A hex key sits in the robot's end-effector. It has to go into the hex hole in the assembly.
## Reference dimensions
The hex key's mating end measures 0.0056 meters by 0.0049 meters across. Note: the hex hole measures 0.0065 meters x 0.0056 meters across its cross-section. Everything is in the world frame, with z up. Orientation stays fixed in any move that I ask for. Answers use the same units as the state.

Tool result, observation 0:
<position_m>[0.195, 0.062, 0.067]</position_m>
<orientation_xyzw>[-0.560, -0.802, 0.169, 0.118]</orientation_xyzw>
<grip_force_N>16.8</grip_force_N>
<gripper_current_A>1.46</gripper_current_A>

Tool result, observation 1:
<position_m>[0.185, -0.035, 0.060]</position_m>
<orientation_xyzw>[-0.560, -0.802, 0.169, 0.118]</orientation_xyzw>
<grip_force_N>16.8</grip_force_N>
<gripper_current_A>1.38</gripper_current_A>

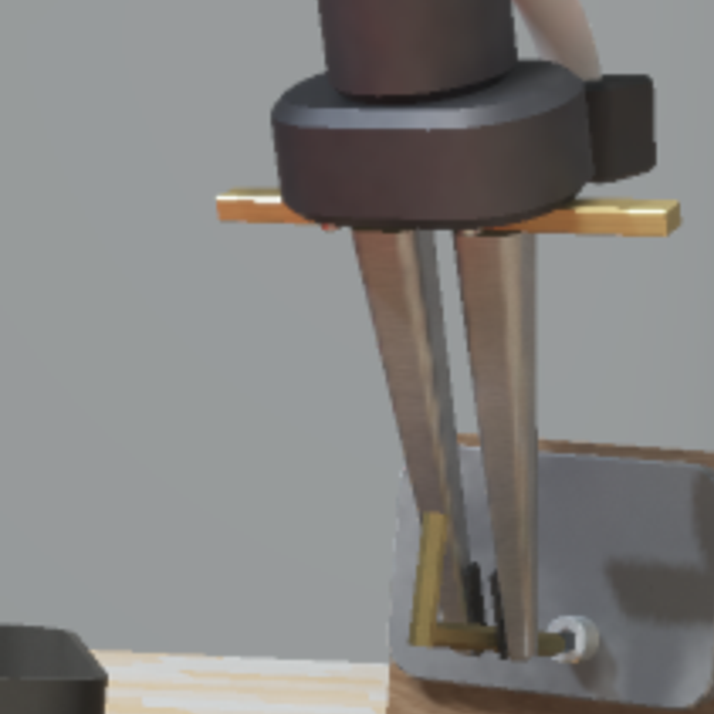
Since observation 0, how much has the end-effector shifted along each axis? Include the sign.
[-0.010, -0.097, -0.007]

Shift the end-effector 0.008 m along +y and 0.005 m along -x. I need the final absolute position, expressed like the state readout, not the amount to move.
[0.180, -0.027, 0.060]
